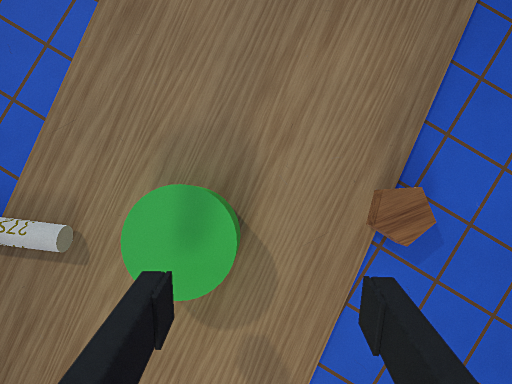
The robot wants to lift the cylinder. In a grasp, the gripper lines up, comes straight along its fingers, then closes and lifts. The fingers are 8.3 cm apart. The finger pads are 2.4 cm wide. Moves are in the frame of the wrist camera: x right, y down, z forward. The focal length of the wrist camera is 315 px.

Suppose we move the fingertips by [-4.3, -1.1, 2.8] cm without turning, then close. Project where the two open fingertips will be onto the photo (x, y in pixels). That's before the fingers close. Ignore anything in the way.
[107, 257] and [262, 261]

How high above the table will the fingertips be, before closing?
2.6 cm

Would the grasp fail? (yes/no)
no

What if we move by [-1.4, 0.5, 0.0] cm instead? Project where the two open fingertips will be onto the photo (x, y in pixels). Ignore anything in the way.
[141, 306] and [327, 311]

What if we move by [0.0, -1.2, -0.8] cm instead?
[168, 273] and [366, 278]

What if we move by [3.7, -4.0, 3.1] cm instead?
[255, 203] and [408, 206]

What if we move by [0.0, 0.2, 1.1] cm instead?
[179, 291] and [352, 296]

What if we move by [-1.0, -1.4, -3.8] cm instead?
[112, 290] and [368, 297]

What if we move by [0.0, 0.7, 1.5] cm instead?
[181, 298] and [350, 302]

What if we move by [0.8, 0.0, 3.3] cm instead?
[203, 275] and [355, 279]

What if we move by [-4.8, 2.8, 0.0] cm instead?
[64, 357] and [251, 362]
